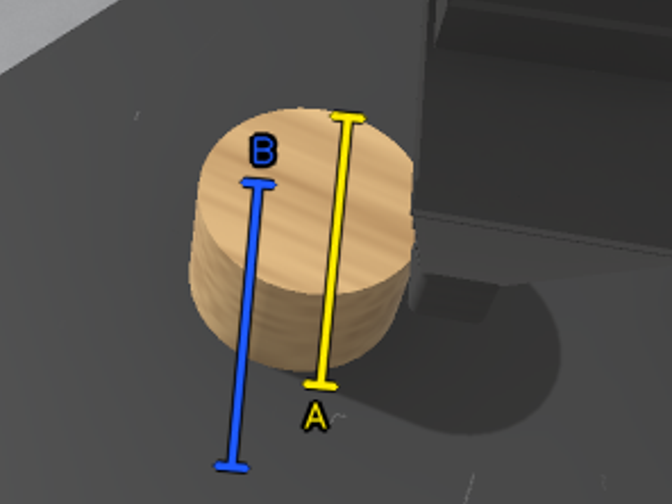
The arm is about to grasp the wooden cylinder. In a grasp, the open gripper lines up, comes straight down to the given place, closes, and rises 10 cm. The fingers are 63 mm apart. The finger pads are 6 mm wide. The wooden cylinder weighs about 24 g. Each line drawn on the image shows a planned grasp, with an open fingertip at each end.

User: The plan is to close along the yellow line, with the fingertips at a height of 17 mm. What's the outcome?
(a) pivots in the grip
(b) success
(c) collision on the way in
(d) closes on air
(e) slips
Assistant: b
